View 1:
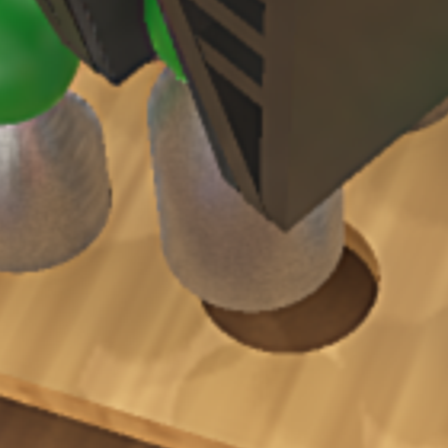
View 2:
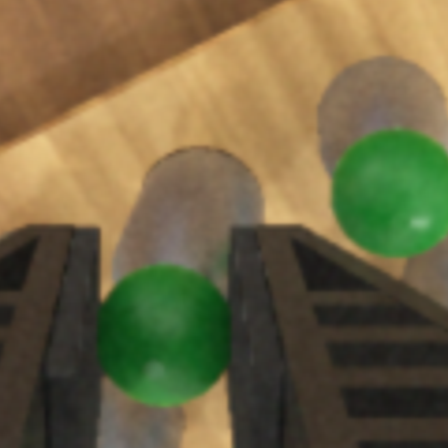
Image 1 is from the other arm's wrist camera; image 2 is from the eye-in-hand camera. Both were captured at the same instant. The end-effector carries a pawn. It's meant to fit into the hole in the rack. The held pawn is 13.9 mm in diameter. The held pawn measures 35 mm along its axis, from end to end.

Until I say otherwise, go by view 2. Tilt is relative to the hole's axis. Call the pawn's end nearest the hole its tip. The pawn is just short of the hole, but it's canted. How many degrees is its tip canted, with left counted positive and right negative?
-4°
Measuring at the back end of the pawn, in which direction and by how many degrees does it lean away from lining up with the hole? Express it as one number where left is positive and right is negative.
+4°
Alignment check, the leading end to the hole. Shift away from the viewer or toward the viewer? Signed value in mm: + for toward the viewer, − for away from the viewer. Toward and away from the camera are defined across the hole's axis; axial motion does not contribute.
-2.8
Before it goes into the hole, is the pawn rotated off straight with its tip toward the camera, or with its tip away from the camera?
It's rotated with its tip away from the camera.
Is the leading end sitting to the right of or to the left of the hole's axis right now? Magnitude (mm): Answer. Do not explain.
0.2 mm right
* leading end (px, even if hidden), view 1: (252, 236)
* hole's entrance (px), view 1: (288, 278)
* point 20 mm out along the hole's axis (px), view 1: (278, 113)
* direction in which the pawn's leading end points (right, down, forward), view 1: [0.10, 0.66, 0.74]
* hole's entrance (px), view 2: (200, 203)
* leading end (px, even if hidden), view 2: (201, 208)
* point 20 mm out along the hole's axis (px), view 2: (189, 288)
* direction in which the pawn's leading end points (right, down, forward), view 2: [0.14, -0.43, 0.89]
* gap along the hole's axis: 7.2 mm
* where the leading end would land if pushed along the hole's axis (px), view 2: (205, 181)
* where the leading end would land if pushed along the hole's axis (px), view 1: (256, 293)
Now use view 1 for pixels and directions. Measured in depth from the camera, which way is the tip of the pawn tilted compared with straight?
Away from the camera
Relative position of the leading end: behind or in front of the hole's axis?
in front
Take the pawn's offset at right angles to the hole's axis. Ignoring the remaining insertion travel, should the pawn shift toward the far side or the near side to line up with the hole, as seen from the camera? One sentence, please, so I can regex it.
It should shift toward the far side.
